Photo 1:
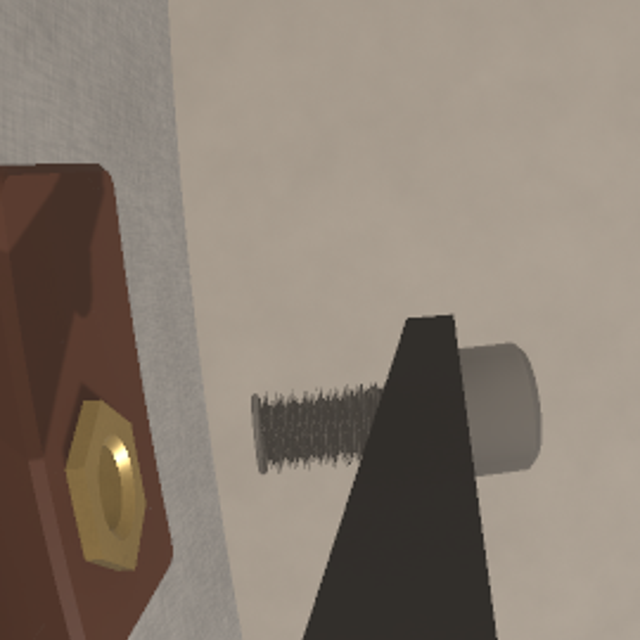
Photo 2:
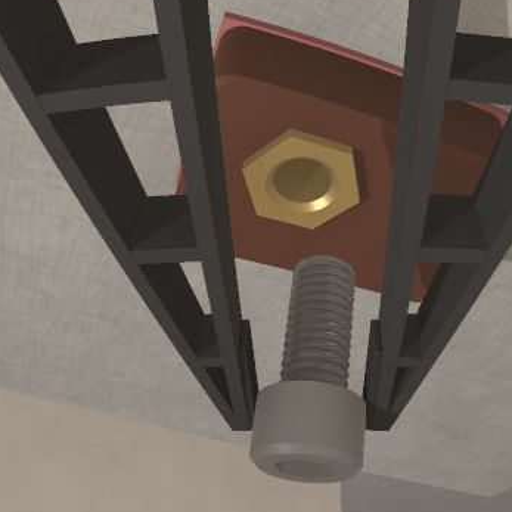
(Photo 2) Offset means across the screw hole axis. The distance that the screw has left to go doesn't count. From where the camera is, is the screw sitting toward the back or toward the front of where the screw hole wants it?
back

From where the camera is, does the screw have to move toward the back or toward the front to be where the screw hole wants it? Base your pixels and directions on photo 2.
front

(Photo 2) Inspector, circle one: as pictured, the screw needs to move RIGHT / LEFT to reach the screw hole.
Left

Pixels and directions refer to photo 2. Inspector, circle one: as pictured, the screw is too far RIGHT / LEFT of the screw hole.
Right

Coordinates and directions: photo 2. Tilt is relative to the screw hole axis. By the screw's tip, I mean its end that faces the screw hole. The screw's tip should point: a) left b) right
a

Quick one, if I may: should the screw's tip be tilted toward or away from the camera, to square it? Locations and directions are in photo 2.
Away
